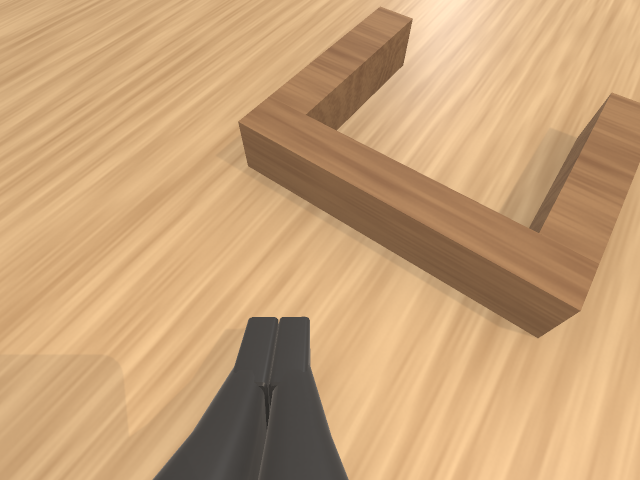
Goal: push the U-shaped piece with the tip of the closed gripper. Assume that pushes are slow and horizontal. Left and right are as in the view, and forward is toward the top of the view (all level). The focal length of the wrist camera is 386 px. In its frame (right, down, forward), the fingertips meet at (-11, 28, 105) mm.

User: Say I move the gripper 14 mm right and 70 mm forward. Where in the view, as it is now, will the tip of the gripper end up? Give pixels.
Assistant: (329, 155)

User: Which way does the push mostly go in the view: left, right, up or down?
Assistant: up

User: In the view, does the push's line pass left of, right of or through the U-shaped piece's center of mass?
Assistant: Left of it

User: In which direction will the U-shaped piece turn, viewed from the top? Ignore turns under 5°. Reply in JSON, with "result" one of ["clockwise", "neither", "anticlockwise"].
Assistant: {"result": "clockwise"}

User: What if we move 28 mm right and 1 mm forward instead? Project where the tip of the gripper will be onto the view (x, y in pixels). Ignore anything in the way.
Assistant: (381, 339)

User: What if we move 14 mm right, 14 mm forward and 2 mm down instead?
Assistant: (329, 299)

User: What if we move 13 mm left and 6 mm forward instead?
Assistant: (235, 321)

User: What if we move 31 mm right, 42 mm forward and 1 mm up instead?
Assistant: (381, 216)
